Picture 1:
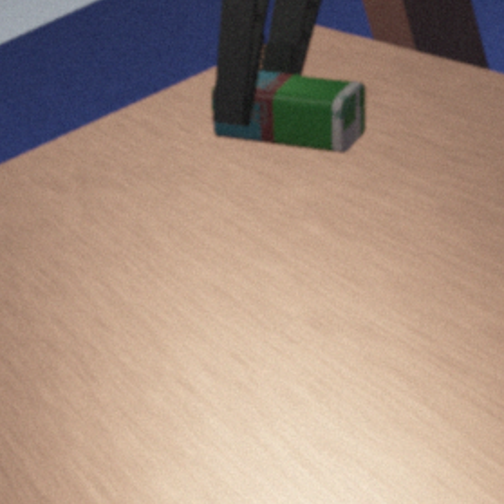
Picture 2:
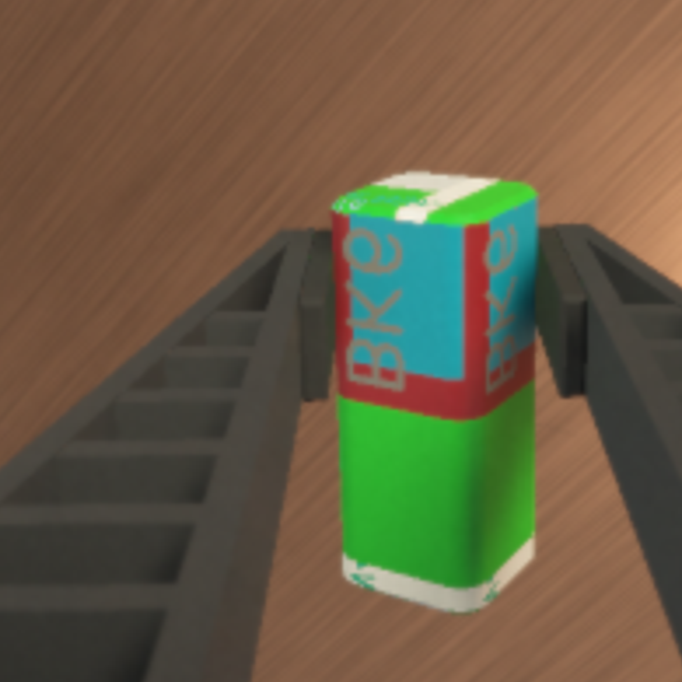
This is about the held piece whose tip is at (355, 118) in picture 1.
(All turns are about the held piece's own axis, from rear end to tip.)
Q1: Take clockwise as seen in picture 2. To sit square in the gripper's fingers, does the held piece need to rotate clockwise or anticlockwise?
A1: Anticlockwise
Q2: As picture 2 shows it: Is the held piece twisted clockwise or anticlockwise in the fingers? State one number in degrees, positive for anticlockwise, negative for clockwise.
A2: -30
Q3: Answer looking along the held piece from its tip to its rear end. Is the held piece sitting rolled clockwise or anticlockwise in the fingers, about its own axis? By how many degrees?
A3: 30° anticlockwise
